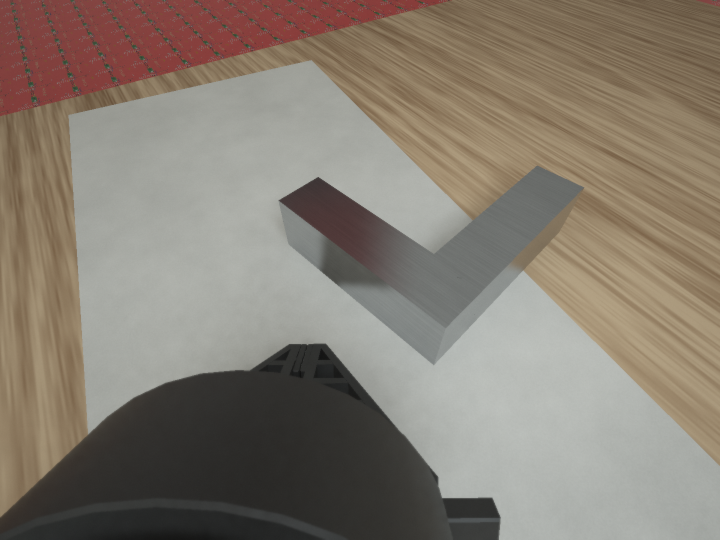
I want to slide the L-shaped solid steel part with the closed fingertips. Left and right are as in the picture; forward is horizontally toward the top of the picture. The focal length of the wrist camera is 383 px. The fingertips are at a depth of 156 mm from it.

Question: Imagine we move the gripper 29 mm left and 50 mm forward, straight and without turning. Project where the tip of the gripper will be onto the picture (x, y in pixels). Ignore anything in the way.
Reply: (257, 265)

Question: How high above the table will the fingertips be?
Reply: 18 mm

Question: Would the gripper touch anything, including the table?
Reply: No

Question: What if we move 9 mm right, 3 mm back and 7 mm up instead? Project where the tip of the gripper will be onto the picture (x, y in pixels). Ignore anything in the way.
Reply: (327, 358)

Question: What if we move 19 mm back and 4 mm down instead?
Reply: (305, 410)

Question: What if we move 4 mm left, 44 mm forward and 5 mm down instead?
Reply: (309, 280)

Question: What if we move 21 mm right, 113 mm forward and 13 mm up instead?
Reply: (359, 163)
